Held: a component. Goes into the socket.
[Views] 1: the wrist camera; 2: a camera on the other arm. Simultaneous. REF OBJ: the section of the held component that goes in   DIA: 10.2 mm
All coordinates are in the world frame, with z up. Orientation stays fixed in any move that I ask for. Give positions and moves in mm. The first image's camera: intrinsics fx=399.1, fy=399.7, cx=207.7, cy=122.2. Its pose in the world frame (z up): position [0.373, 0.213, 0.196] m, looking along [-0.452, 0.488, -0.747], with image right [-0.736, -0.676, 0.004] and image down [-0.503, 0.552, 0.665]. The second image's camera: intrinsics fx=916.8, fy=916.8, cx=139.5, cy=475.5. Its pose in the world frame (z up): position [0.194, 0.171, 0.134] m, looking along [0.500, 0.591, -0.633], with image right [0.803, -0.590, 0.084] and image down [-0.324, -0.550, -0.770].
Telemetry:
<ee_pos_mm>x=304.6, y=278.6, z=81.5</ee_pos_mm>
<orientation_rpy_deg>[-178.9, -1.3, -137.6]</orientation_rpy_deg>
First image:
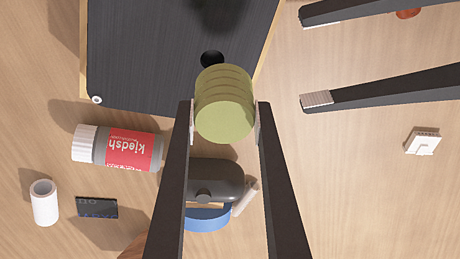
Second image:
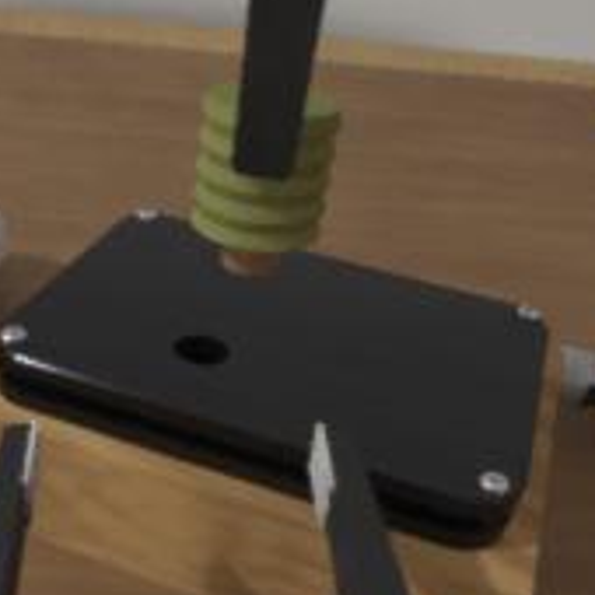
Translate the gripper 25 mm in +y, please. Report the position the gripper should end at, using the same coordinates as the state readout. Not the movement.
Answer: x=304.6, y=303.6, z=81.5
